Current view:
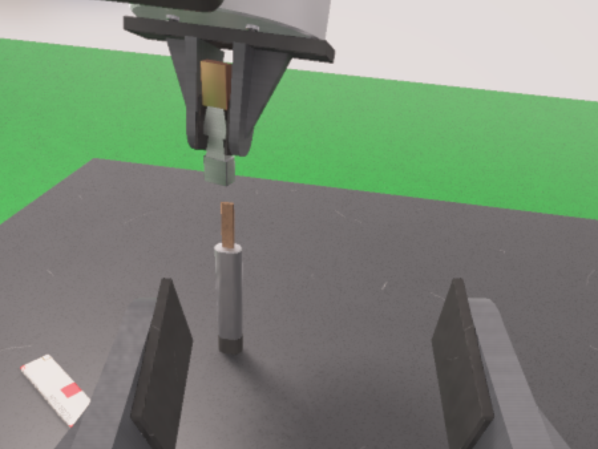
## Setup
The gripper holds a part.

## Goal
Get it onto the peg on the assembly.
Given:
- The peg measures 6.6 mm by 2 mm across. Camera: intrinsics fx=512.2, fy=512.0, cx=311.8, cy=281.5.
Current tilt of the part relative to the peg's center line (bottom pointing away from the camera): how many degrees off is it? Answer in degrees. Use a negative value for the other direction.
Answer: 0.0
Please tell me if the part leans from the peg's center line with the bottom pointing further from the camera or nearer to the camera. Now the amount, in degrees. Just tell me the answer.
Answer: 0.0 degrees
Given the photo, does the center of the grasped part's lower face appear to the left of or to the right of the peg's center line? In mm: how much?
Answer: Left, 3.3 mm
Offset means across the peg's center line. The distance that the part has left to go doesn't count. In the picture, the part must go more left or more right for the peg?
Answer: More right
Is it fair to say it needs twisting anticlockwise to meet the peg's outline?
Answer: Yes
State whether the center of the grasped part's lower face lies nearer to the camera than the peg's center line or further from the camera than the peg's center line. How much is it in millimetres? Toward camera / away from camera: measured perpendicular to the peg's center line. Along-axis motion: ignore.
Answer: Further, 2.0 mm
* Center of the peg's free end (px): [227, 203]
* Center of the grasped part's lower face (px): [219, 181]
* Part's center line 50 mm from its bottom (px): [216, 70]
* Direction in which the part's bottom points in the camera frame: [-0.07, 0.83, 0.56]
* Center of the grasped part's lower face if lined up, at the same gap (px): [226, 183]
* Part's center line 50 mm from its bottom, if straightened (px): [216, 70]
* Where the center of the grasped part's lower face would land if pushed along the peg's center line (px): [220, 201]
